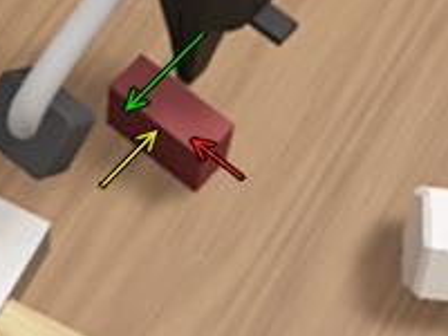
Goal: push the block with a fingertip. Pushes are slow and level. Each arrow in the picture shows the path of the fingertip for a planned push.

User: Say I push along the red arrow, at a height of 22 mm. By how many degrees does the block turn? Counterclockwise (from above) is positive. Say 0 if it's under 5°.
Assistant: 0
